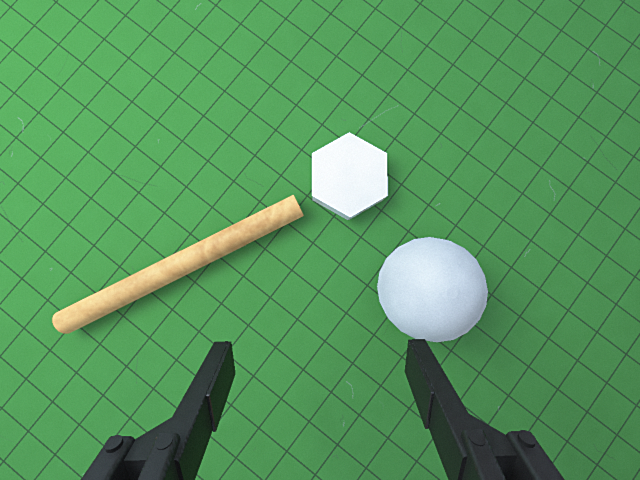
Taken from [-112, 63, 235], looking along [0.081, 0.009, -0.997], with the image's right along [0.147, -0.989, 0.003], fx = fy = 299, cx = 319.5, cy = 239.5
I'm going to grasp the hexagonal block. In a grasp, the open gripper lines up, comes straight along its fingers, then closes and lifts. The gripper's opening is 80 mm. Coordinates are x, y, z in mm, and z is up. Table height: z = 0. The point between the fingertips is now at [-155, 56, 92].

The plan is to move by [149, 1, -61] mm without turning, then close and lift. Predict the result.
The fingers miss it, and close on air.

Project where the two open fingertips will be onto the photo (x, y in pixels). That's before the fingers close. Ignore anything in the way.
[292, 116] and [405, 115]

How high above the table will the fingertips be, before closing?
31 mm

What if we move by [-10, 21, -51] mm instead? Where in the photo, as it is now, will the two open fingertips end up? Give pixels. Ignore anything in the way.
[221, 343] and [348, 342]

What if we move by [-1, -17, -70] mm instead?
[285, 332] and [400, 330]
